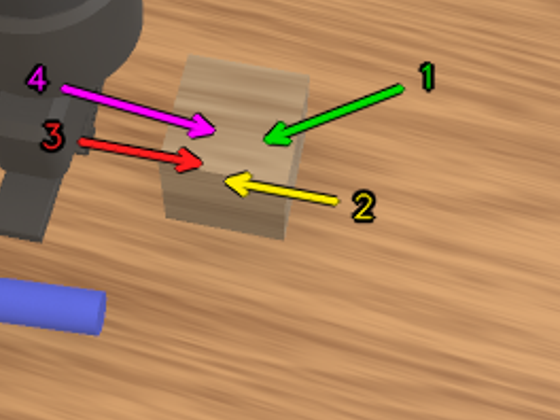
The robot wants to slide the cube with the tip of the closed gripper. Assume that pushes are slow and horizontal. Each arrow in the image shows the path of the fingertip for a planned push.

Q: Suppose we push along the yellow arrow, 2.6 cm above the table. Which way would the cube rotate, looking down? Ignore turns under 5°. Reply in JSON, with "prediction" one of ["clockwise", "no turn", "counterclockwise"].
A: {"prediction": "clockwise"}
